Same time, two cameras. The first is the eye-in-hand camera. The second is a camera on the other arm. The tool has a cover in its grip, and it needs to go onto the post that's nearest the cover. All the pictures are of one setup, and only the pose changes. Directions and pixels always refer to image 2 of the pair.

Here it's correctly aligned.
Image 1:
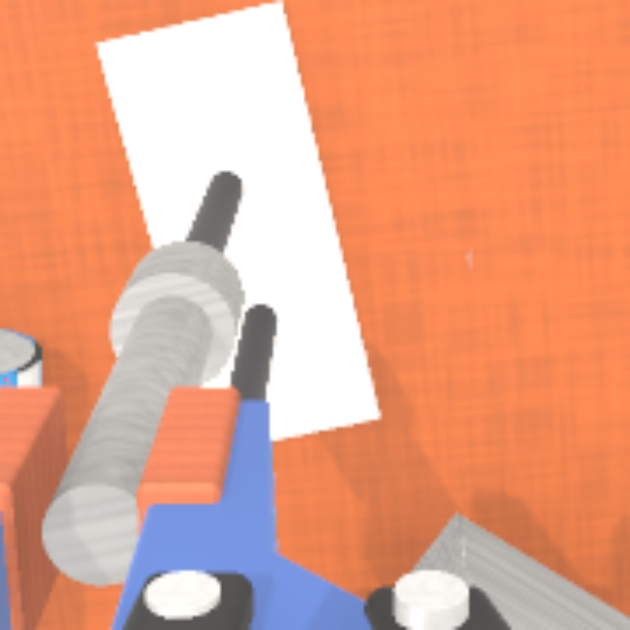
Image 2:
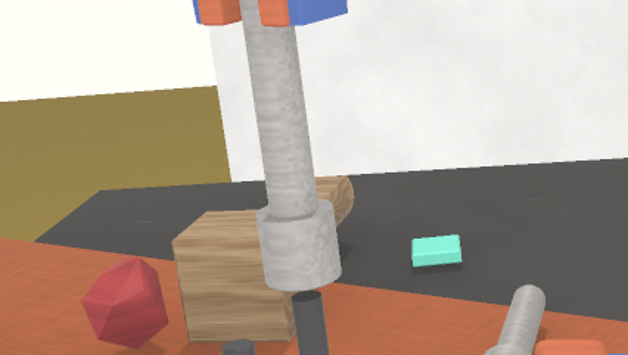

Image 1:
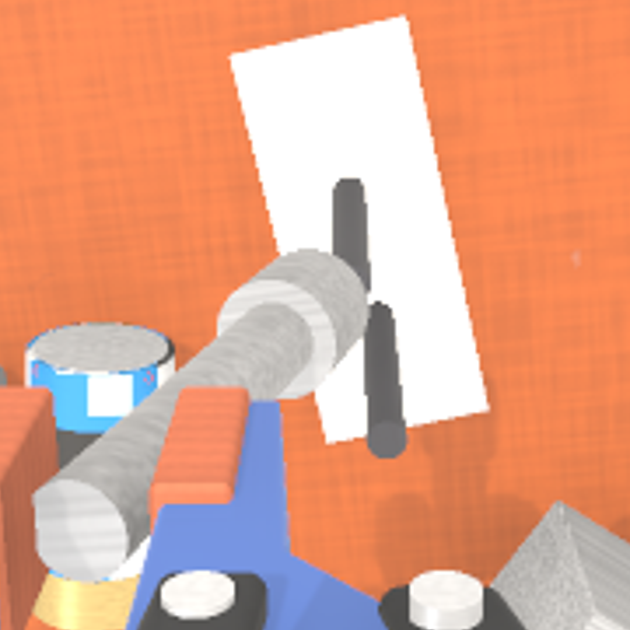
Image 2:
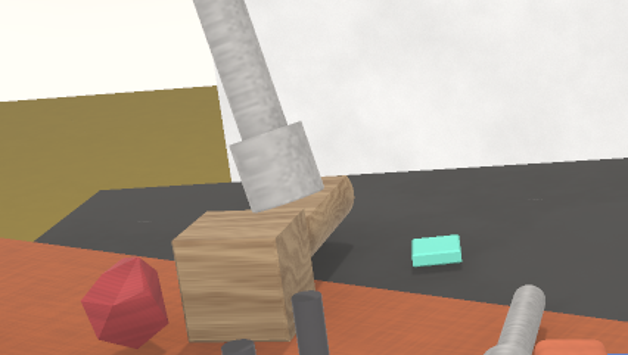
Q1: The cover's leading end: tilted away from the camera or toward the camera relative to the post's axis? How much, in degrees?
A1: toward, 12.8°

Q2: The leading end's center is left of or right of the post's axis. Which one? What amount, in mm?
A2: left, 0.8 mm

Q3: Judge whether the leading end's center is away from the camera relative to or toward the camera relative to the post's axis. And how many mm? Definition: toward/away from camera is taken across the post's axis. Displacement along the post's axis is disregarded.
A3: away, 5.8 mm

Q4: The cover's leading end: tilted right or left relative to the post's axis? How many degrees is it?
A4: right, 11.3°

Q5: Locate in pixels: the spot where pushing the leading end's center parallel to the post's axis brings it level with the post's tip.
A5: (300, 286)
